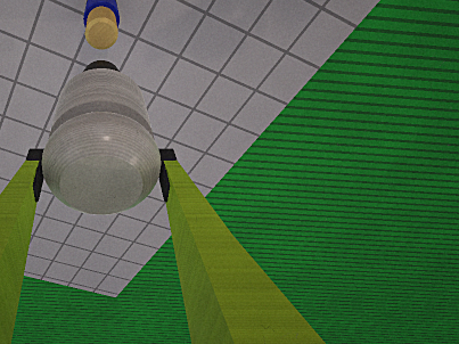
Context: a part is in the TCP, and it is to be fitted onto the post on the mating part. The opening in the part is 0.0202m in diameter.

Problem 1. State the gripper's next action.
Shift the part 26.2 mm closer to the camera. Then push it straight on.
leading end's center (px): [101, 77]
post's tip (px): [101, 35]
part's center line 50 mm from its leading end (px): [101, 127]
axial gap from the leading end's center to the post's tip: 0.2 mm
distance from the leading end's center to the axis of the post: 26.2 mm
